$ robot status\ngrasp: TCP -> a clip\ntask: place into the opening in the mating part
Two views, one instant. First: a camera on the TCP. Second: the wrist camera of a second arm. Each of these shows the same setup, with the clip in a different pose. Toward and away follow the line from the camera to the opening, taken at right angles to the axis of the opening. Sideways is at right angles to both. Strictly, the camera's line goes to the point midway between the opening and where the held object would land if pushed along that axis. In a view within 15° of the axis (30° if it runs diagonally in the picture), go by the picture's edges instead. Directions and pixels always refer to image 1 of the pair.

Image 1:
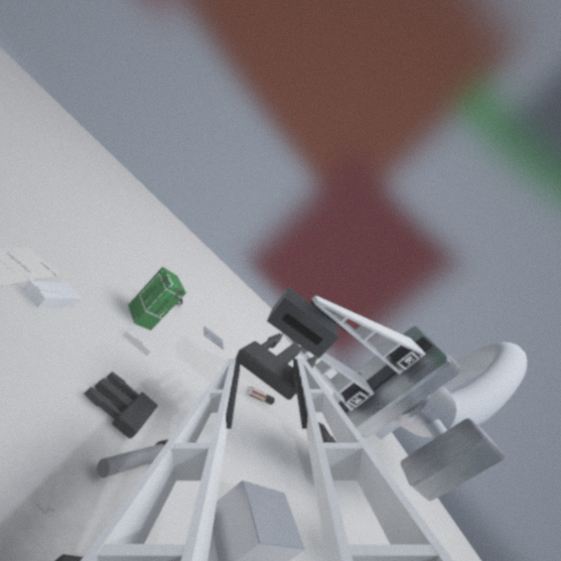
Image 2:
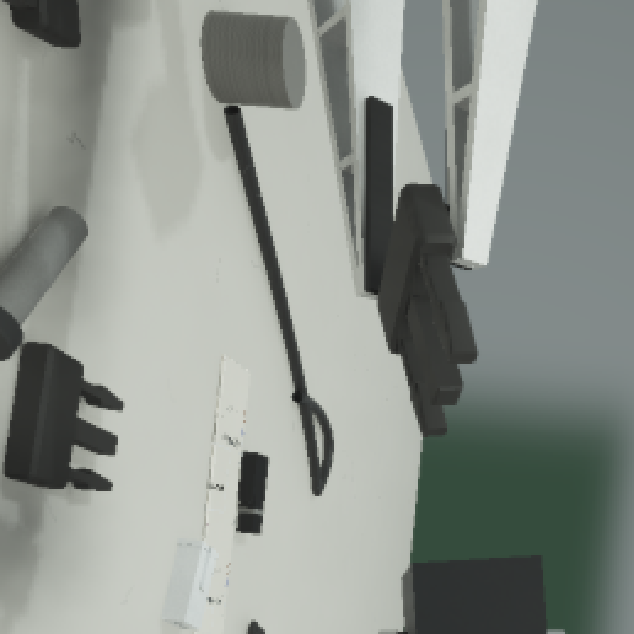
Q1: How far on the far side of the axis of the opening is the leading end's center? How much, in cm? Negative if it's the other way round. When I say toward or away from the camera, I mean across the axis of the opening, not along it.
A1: -0.12
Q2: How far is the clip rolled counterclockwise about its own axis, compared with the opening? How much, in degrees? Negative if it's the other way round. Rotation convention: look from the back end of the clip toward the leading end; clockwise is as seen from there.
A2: 11
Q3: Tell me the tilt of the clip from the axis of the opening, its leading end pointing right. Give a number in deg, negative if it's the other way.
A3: 20
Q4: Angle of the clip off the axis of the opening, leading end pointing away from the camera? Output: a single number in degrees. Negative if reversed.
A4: 2
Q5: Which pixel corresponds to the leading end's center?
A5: (296, 348)
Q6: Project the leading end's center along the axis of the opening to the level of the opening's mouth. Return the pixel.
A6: (299, 327)
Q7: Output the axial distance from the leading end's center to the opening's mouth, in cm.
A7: 3.19

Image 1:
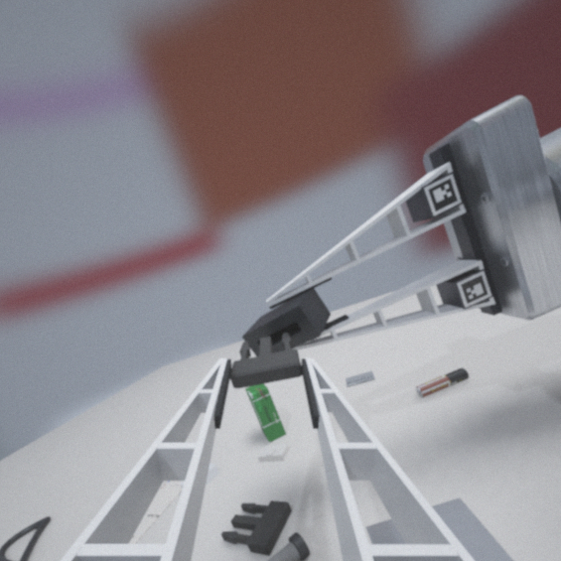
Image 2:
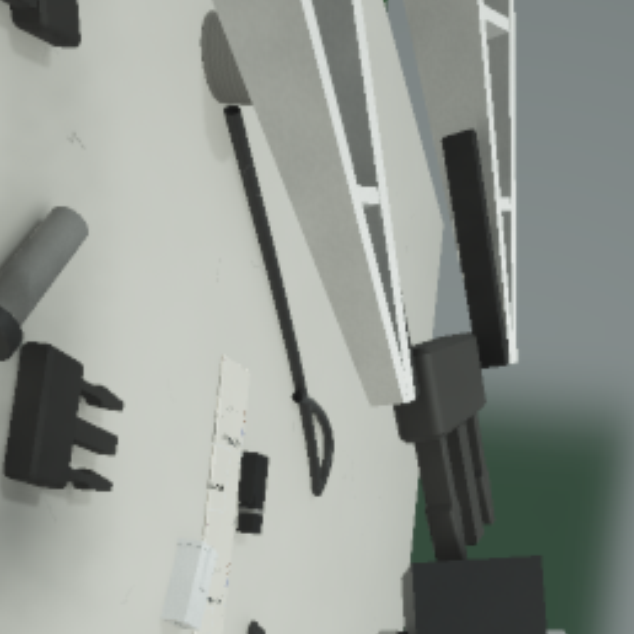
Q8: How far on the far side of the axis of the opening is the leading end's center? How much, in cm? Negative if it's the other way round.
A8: 0.37
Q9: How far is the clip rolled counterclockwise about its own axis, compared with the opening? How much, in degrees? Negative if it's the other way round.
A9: -24
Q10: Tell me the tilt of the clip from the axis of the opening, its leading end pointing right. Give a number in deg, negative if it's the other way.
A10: -16
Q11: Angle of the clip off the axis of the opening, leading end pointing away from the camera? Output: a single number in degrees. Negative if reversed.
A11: 17
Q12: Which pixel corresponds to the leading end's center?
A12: (266, 341)
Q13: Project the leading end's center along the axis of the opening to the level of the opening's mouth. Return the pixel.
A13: (269, 336)
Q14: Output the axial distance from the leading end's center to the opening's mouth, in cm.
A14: 0.52

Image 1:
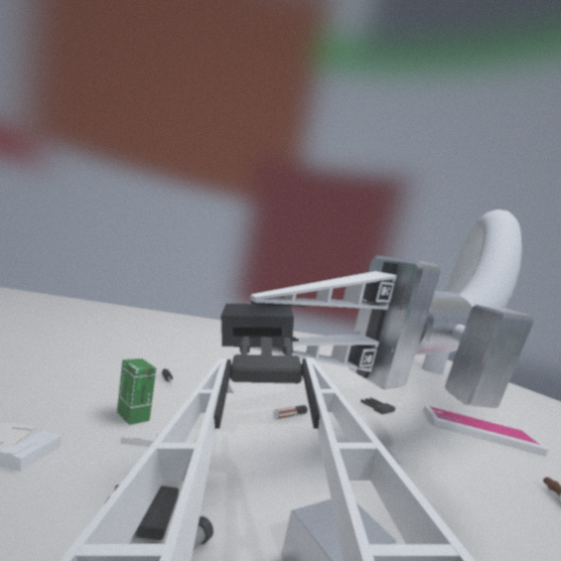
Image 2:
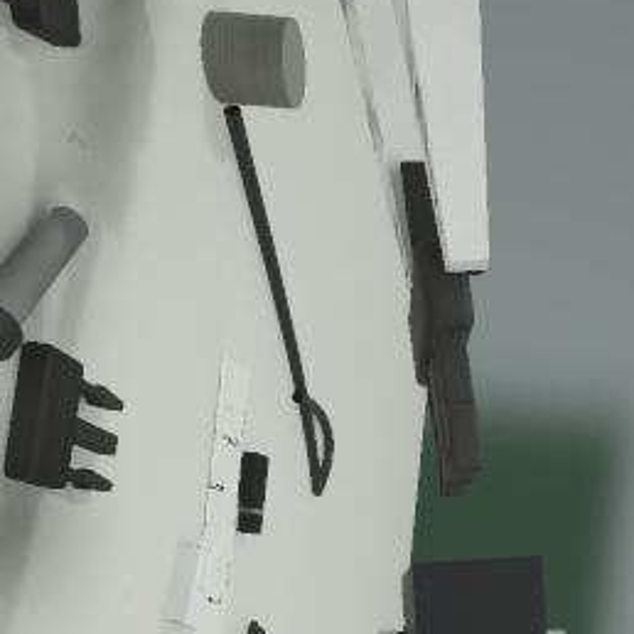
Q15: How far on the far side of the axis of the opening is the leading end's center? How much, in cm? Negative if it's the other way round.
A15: -0.02
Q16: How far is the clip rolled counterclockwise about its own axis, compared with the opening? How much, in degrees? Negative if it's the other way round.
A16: 0
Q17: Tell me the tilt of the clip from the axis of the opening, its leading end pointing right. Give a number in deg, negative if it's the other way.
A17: 1
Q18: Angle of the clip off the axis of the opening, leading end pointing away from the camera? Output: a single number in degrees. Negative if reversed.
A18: -4
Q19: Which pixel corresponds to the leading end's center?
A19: (266, 341)
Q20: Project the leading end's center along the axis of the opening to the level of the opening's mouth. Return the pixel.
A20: (266, 331)
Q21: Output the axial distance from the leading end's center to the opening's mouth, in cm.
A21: 1.45
